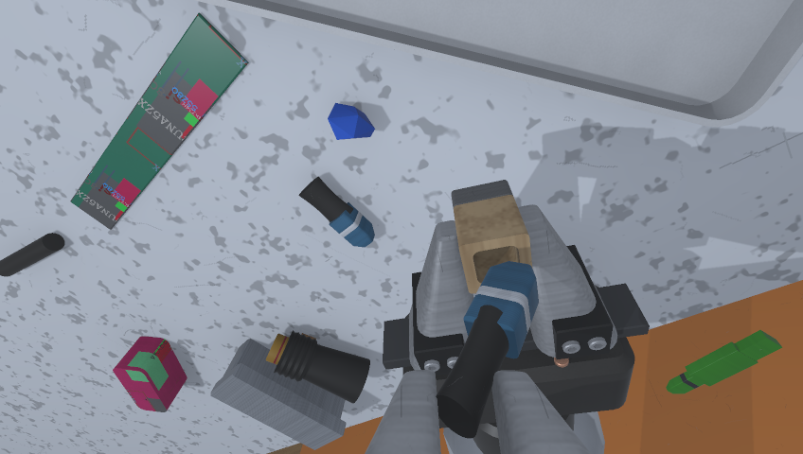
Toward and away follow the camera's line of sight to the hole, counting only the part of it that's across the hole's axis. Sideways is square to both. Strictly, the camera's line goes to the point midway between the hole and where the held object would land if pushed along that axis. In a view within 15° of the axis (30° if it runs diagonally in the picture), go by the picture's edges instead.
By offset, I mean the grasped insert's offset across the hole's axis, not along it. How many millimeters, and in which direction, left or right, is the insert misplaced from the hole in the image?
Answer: 5.1 mm, right
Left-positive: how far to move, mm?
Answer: 5.1 mm
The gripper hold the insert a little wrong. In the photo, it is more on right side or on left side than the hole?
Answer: Right side
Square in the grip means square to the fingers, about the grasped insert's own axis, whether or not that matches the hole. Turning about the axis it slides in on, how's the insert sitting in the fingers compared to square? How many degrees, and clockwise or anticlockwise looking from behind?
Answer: 17 degrees anticlockwise
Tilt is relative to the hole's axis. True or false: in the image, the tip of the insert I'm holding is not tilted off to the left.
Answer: True
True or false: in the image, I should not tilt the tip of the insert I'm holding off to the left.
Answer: False
